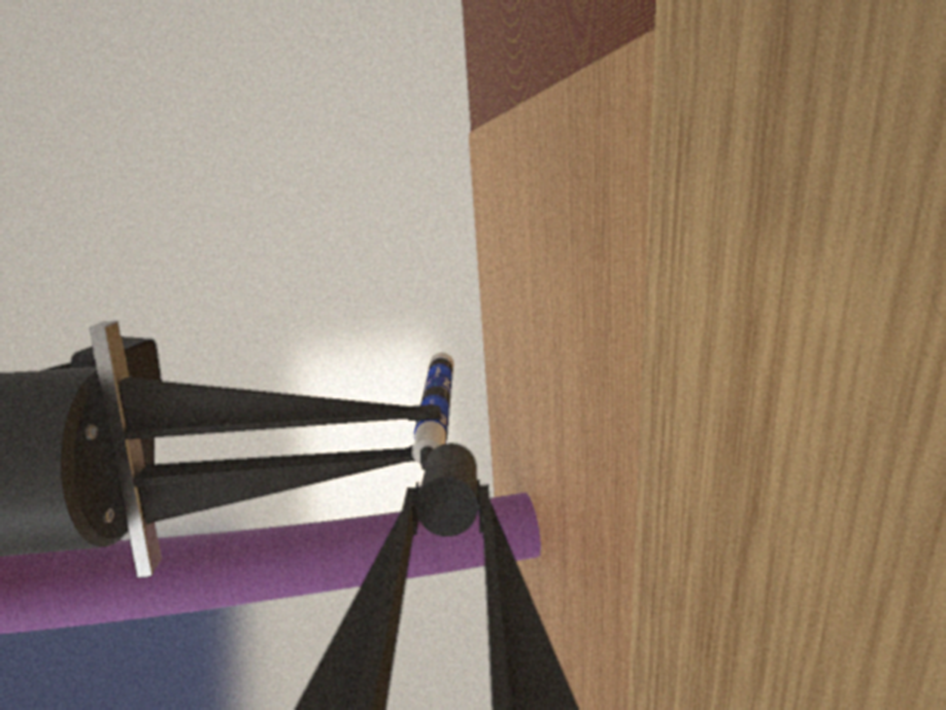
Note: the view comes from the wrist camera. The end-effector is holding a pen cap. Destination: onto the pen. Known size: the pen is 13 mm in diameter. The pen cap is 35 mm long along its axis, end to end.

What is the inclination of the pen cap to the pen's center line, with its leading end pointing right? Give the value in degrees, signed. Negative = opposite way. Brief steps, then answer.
Leading end at x=451, y=467
30 mm back along its center line: x=447, y=500
If it were straight, that would be at x=448, y=514
The difference has a component of 3.0 px left
At about 3.42 px/mm, that's 3.0 / 3.42 = 0.9 mm
Its tail end leans asin(0.9 / 30) = 2° that way, so its leading end points right
So: 2
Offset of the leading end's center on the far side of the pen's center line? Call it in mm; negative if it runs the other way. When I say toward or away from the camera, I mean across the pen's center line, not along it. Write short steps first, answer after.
Leading end at x=451, y=467, pen at x=425, y=466
Gap along the axis ≈ 11.9 mm
Pushed straight on, it lands at x=452, y=452
Its miss has a component of 16.6 px toward the camera
Scale that way ≈ 2.5 px/mm
Offset = 16.6 / 2.5 = 6.6 mm
So: -6.6
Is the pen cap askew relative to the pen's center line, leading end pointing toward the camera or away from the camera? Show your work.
Leading end at x=451, y=467
30 mm back along its center line: x=447, y=500
If it were straight, that would be at x=448, y=514
The difference has a component of 12.4 px toward the camera
At about 3.07 px/mm, that's 12.4 / 3.07 = 4.0 mm
Its tail end leans asin(4.0 / 30) = 8° that way, so its leading end points away from the camera
So: Away
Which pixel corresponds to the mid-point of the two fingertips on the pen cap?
x=448, y=494
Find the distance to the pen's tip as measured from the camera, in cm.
20.9 cm
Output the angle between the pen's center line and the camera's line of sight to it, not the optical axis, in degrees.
27°
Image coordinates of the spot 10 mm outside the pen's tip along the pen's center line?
x=423, y=479
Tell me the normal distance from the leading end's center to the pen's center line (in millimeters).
11.4 mm
